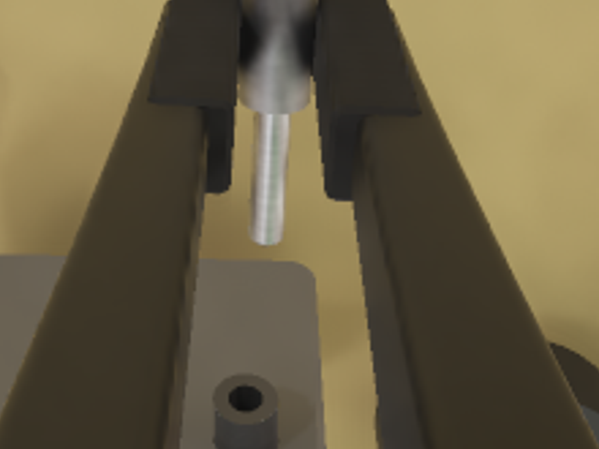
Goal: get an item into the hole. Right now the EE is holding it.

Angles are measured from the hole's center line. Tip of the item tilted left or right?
Left

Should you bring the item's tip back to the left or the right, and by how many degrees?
The right, 3°

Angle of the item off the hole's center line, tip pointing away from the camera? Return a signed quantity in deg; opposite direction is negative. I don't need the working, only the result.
-3

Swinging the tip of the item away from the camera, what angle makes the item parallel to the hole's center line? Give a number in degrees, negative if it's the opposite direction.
3

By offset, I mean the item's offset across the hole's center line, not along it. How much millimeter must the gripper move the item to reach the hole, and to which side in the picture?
2.5 mm to the left

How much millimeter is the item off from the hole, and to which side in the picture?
2.5 mm to the right

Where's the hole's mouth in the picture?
(245, 398)

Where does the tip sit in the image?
(265, 238)

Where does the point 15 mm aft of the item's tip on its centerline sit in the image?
(272, 122)

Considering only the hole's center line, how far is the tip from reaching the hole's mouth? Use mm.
25.5 mm

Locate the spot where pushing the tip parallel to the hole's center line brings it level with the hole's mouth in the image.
(265, 399)

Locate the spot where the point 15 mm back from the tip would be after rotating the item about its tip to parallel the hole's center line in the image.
(265, 126)
